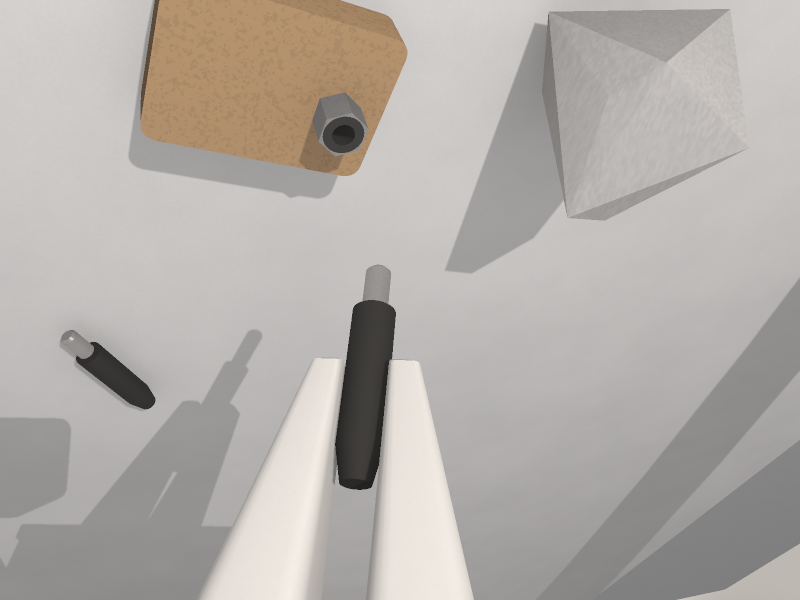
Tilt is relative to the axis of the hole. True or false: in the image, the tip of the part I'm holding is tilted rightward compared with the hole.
True

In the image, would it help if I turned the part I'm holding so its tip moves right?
No

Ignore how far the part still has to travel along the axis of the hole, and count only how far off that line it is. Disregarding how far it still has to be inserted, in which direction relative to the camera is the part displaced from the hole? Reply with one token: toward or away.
away

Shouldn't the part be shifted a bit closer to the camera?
Yes

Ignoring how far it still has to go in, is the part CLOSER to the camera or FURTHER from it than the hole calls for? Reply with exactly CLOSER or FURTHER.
FURTHER

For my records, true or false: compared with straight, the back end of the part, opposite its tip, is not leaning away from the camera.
False

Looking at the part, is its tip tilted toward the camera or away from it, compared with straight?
toward
